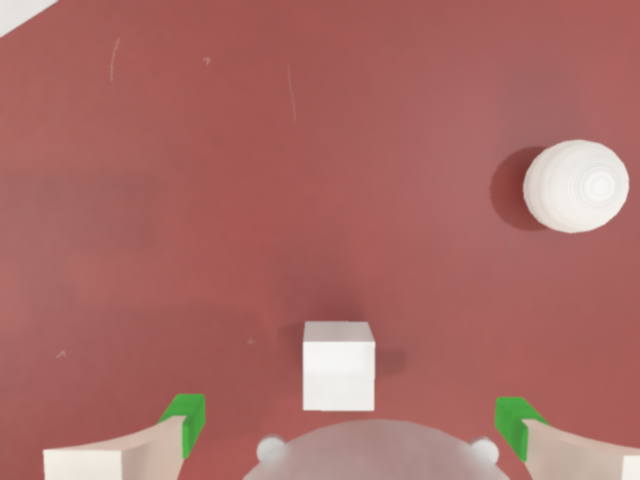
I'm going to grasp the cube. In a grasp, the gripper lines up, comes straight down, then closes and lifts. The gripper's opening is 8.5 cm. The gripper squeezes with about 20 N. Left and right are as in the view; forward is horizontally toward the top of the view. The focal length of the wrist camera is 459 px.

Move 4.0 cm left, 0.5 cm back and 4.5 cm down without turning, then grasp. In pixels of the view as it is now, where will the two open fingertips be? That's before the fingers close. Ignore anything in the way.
(131, 367) and (348, 369)

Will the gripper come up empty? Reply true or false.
true

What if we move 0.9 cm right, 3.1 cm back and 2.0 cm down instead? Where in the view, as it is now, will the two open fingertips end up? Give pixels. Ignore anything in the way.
(248, 465) and (494, 468)

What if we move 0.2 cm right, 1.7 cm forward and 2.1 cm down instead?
(224, 331) and (477, 334)
